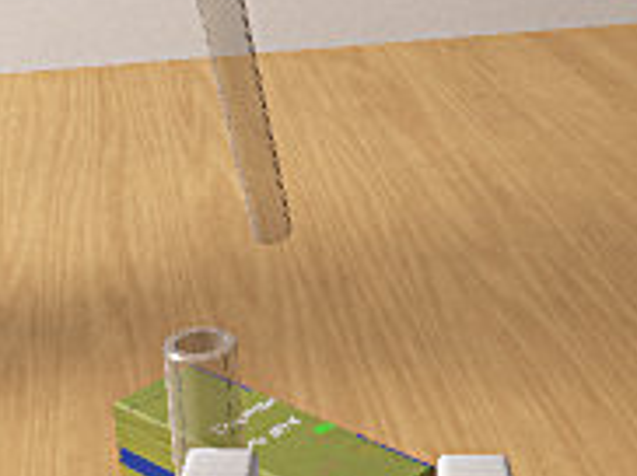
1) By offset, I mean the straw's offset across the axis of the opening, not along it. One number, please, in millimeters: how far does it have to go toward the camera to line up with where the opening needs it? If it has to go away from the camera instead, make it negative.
+4.0 mm
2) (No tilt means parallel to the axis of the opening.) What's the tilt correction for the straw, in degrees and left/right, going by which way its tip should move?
8° left
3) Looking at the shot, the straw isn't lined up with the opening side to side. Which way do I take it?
Left
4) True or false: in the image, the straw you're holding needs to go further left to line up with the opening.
True
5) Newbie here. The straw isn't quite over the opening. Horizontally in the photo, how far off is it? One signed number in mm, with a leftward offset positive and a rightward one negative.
-11.0 mm
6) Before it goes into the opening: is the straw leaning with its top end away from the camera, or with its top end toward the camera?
toward
